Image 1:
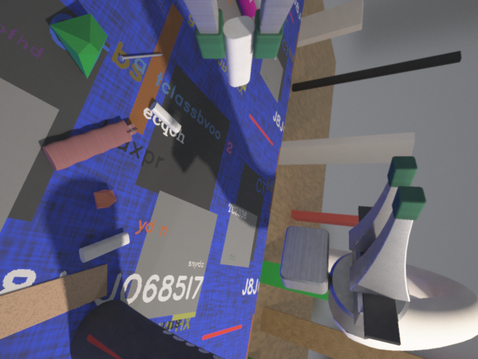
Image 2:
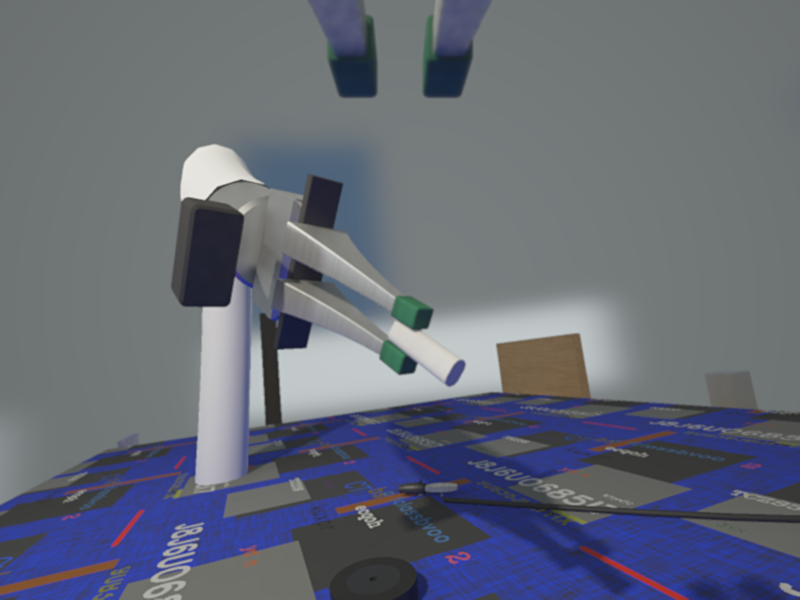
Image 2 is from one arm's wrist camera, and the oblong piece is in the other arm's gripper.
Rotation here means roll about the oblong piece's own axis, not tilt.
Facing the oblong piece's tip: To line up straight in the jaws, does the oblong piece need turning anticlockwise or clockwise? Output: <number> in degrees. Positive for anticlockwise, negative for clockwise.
16
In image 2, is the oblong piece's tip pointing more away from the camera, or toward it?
toward
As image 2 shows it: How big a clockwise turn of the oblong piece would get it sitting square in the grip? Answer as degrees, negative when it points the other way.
-16
